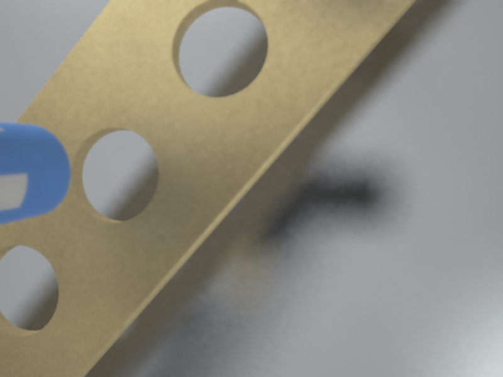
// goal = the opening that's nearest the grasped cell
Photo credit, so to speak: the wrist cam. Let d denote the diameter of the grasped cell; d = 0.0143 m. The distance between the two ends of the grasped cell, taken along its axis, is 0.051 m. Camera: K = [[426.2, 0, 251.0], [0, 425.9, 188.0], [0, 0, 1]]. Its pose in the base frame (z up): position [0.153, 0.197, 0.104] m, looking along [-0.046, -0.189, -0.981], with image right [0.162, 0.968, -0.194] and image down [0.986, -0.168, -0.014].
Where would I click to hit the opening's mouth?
[113, 174]
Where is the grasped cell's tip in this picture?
[30, 170]
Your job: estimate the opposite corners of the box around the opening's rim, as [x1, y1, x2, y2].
[71, 127, 158, 222]
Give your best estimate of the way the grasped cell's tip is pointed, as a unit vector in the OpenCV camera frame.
[0.19, -0.10, 0.98]
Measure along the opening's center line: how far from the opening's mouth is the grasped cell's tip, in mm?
12 mm
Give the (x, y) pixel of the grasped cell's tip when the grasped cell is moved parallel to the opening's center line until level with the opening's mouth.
[75, 174]
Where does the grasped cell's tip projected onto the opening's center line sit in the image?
[75, 171]
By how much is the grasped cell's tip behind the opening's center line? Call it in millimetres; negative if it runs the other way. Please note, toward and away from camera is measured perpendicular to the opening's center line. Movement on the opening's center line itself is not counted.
8
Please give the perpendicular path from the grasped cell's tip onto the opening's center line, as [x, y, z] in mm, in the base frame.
[1.5, 7.5, 0.0]
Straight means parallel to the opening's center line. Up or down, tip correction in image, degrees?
Down 6°
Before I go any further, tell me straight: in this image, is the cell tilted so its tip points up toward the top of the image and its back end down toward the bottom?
Yes
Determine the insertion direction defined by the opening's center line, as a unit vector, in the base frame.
[0.00, 0.00, -1.00]
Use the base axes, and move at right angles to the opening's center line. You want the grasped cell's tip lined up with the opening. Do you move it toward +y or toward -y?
+y
